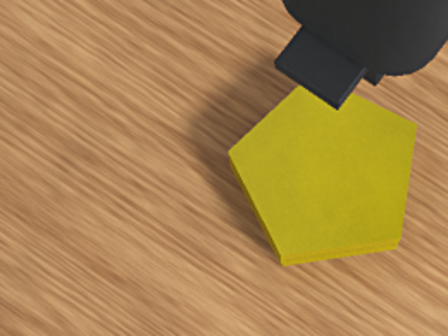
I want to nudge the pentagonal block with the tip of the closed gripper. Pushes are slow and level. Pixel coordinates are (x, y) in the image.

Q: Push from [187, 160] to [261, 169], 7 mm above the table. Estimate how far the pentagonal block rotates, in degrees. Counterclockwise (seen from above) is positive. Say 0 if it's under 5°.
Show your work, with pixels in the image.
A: In the image, it goes mostly right.
The center of mass is at [326, 175].
The push's line passes through the center of mass.
Pushing right, through the center of mass, slides it with almost no turn.
Answer: 0
